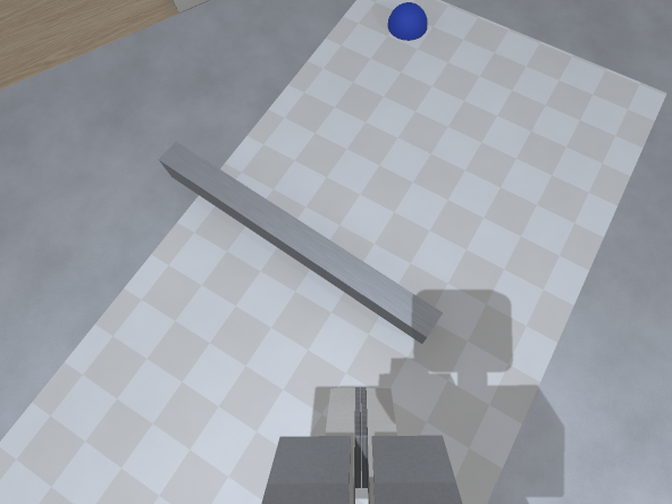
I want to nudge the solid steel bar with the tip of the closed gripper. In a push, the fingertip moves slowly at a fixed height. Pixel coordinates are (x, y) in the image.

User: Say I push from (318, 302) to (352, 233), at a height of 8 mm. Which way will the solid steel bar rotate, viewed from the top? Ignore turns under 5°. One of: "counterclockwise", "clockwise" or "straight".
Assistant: counterclockwise

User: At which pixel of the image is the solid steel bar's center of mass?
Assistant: (293, 237)

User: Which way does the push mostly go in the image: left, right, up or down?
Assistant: up
